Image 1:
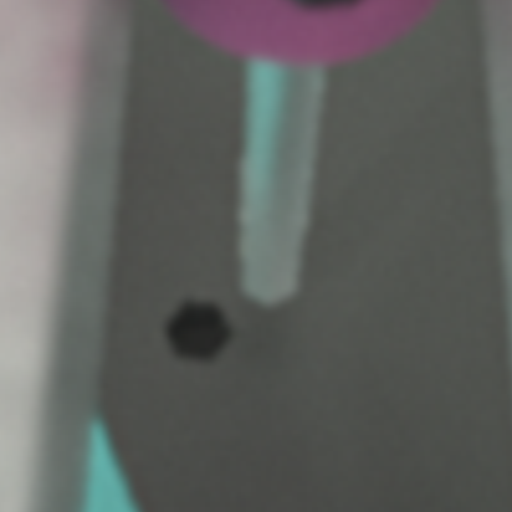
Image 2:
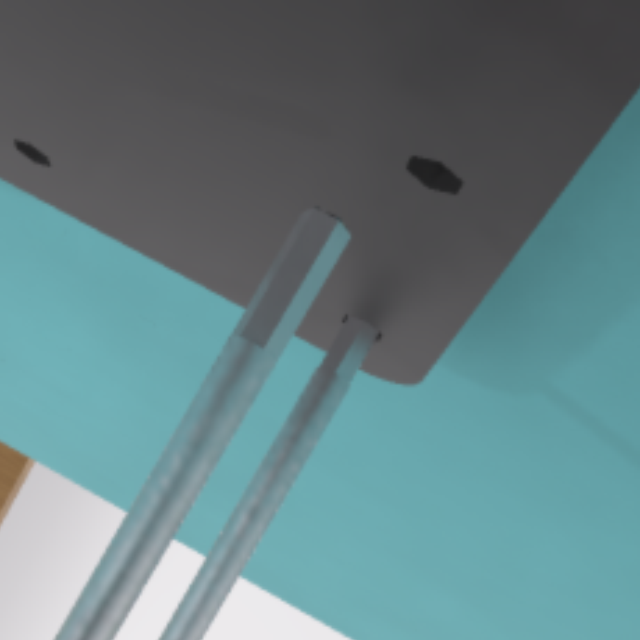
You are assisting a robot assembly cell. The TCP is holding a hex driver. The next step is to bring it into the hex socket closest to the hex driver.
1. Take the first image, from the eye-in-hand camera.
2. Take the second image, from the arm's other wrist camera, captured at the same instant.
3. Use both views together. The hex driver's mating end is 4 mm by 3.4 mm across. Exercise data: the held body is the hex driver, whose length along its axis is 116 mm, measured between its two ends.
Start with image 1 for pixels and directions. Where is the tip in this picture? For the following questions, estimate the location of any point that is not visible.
(269, 277)

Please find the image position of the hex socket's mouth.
(198, 330)

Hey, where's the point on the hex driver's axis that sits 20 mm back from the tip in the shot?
(279, 151)

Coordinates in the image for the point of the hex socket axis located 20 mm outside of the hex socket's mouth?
(194, 214)

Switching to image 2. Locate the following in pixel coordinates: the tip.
(328, 221)

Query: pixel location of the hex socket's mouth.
(434, 175)

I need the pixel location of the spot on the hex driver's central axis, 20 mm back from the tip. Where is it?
(179, 475)

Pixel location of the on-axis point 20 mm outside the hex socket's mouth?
(282, 436)

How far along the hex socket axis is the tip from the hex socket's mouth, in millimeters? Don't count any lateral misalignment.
5.9 mm

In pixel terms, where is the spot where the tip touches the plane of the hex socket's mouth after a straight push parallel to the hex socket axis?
(373, 141)

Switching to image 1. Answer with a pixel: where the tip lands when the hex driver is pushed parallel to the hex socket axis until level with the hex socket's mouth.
(267, 309)

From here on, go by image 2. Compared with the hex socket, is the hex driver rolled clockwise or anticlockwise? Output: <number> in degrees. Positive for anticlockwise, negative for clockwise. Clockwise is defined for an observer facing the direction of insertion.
-23

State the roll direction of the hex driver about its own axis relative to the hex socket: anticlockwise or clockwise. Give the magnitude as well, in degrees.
23° clockwise

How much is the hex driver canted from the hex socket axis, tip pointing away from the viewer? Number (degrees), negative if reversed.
0

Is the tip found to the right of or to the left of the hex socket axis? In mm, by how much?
4.9 mm left

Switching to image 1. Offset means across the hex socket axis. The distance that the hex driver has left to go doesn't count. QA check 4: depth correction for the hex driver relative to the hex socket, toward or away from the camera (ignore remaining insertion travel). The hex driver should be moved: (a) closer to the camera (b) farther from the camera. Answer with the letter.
a

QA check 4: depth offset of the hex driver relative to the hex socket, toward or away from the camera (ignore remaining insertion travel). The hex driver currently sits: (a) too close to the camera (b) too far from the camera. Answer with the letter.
b
